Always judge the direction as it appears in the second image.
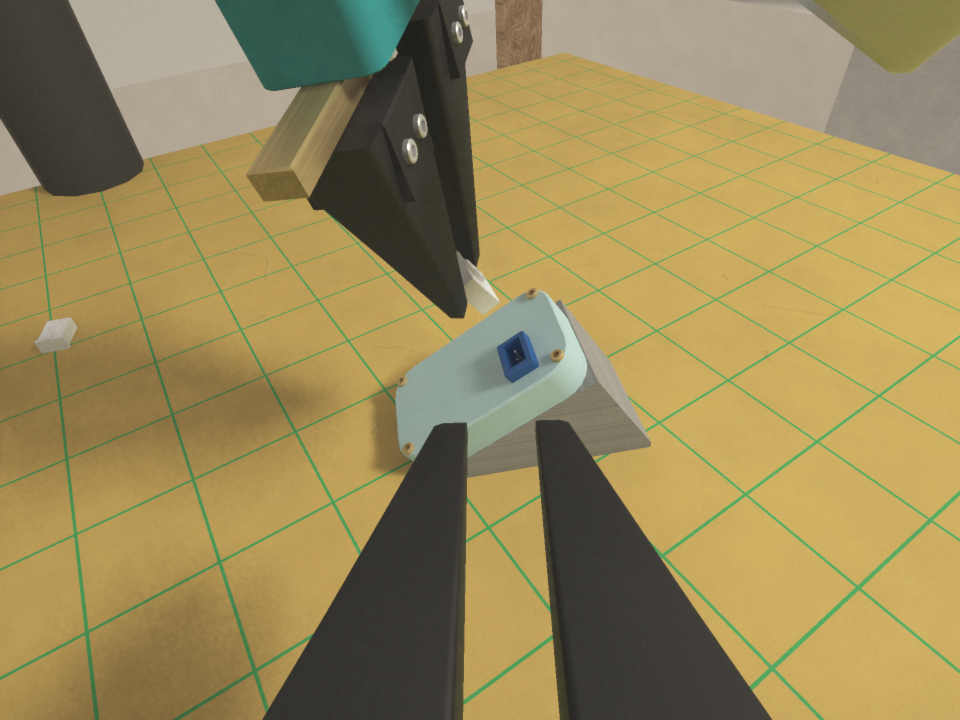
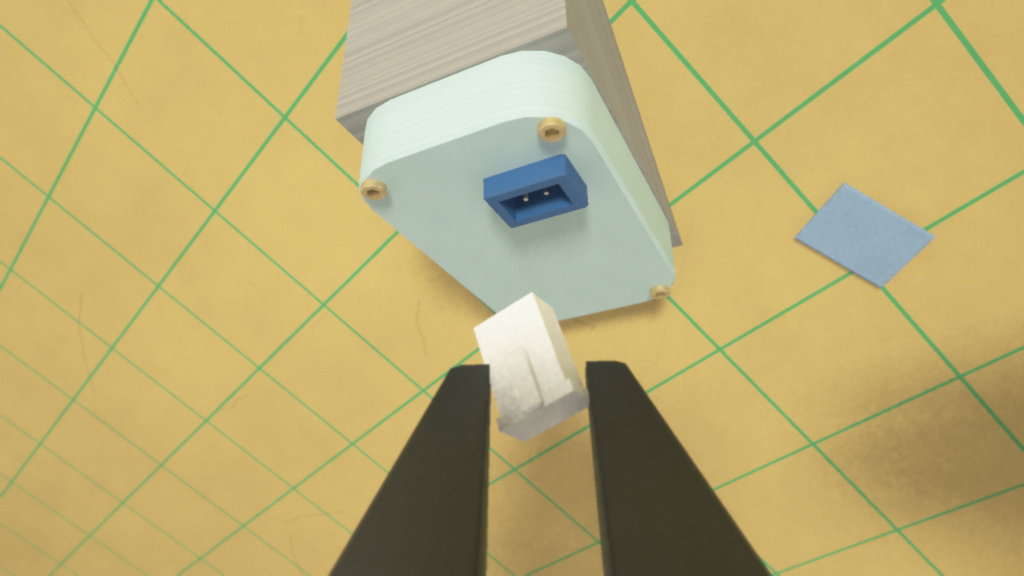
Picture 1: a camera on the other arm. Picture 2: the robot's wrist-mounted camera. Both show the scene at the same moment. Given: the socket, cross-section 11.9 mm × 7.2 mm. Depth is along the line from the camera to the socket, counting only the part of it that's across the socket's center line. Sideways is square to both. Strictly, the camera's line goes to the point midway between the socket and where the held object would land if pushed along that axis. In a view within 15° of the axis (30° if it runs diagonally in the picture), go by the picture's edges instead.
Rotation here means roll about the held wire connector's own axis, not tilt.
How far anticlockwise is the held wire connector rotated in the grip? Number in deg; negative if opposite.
30.0
